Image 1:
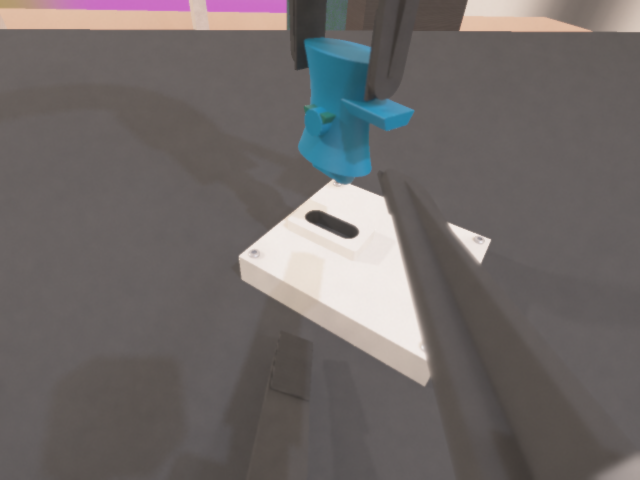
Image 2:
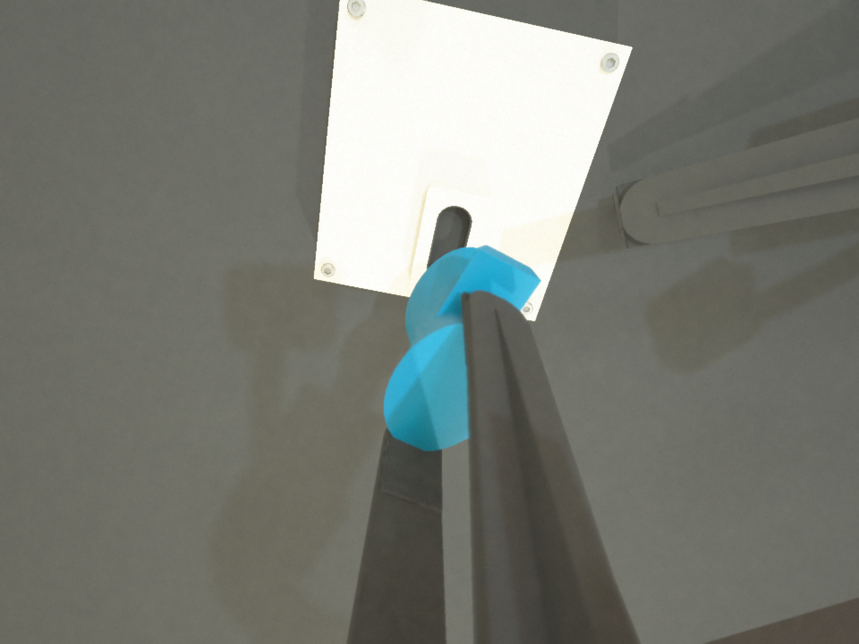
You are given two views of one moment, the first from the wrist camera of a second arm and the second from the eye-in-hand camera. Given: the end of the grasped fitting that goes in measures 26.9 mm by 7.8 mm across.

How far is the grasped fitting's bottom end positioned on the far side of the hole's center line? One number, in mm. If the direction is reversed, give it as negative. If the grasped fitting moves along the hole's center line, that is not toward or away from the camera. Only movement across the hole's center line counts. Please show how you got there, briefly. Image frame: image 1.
Image 1: tip at [331, 172], hole at [331, 223]
Image 2: tip at [453, 291], hole at [448, 246]
Let g be the gap along the axis, d the offset away from image 1's camera, and s the offset to the right in image 1
s ≈ -2.6 mm
In image 1 it looks 24.1 mm out along the axis: 0.78 g + 0.63 d + 0.01 s = 24.1
In image 2 it looks 1.9 mm across the axis (right is positive): -0.96 d - 0.29 s = 1.9
Solving: g = 31.9 mm, d = -1.2 mm
So: -1.2
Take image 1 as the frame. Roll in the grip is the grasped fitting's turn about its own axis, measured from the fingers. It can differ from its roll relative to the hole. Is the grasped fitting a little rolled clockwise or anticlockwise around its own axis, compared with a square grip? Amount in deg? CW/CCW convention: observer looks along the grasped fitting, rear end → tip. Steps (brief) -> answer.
Across its tip, its midline runs from [315, 162] to [348, 184]
Square in the fingers, that would run from [315, 162] to [349, 184]
So it's rolled about 1° clockwise
So: 1 deg clockwise
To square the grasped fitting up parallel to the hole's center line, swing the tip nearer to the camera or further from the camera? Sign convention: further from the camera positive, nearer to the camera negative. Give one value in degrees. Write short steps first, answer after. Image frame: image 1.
If it were straight, the grasped fitting would be seen about 59° from end-on
It's seen about 61° from end-on
Its rear end leans 61 - 59 = 2° further from the camera, so its tip points nearer to the camera
So: 2
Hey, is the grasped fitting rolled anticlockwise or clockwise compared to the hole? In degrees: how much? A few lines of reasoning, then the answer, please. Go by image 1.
Across its tip, its midline runs from [315, 162] to [348, 184]
Matched to the hole, that would run from [310, 164] to [353, 181]
So it's rolled about 16° clockwise
So: 16 deg clockwise
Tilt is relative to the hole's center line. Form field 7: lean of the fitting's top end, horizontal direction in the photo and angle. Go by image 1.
Right, 2°
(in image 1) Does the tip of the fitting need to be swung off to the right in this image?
Yes.
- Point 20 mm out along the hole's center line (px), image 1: [334, 192]
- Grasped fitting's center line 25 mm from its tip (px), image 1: [338, 121]
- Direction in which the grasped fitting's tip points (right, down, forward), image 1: [-0.09, 0.76, 0.64]
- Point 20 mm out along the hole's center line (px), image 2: [448, 269]
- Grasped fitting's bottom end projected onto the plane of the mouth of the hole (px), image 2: [453, 252]
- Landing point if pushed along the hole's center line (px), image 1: [326, 224]
